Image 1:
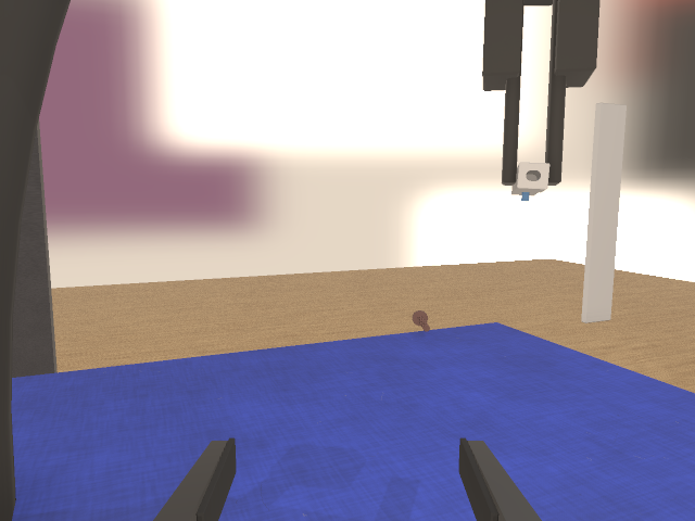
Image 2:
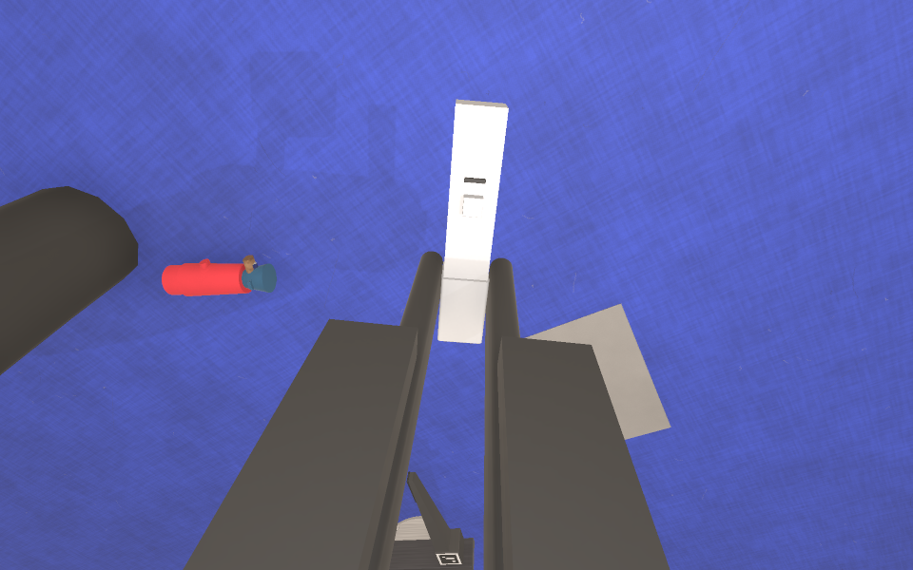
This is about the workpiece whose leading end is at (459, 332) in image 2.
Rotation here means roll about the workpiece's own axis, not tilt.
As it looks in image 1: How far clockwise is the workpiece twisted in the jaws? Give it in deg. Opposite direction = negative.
2
